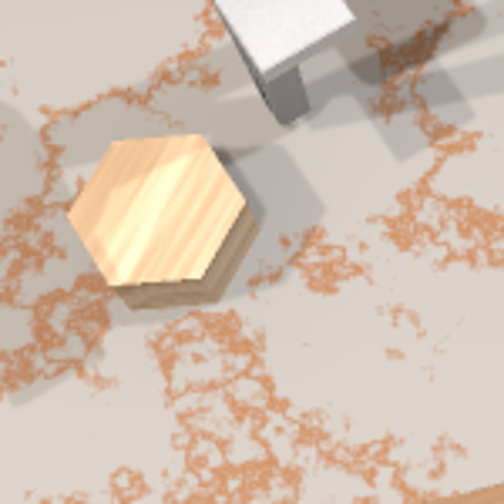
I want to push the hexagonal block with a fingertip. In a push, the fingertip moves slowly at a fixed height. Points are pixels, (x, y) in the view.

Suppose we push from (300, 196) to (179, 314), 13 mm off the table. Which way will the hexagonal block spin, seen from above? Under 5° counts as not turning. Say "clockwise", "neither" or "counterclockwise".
clockwise
